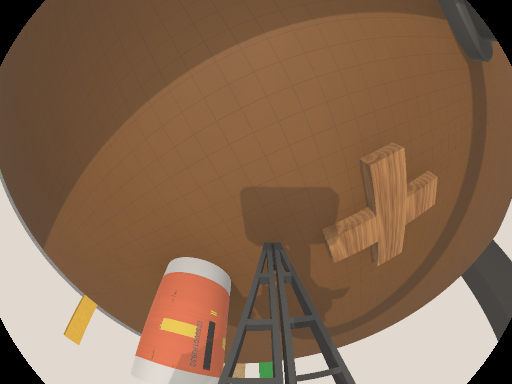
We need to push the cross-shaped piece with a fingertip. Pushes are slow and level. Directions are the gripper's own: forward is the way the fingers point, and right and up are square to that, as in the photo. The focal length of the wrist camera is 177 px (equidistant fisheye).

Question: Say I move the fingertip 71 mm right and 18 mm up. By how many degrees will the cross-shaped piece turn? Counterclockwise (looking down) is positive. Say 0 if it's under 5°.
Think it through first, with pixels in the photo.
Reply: The push goes from (272, 245) to (376, 218).
In the photo, it goes mostly right.
The center of mass is at (388, 216).
The push's line passes through the center of mass.
Pushing right, through the center of mass, slides it with almost no turn.
Answer: 0
